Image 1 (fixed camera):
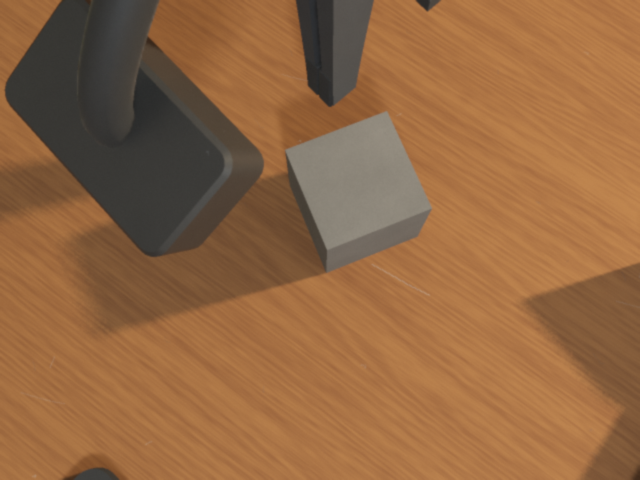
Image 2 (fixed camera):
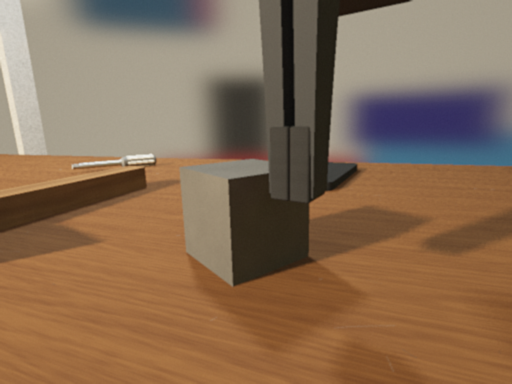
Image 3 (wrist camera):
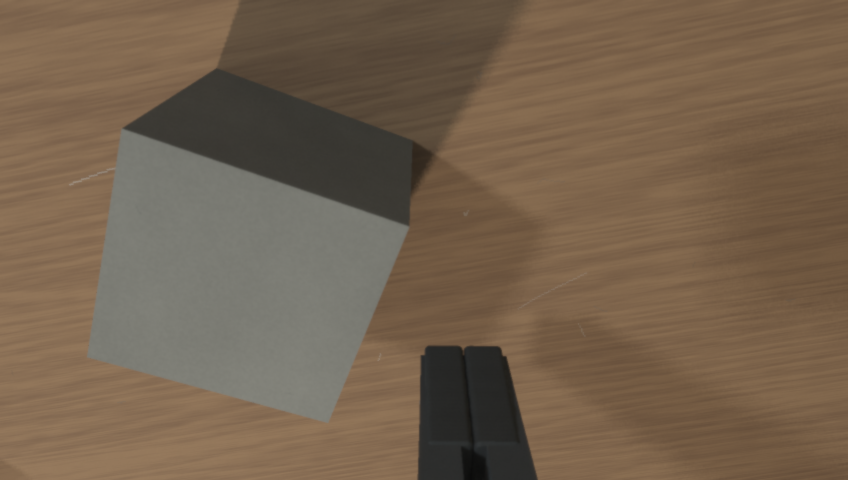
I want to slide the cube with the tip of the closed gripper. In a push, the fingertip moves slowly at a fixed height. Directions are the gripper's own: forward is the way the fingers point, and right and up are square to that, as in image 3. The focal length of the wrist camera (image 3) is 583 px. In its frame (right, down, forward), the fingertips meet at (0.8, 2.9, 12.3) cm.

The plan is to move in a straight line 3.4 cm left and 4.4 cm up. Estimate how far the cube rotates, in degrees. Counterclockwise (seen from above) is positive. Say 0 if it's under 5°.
41
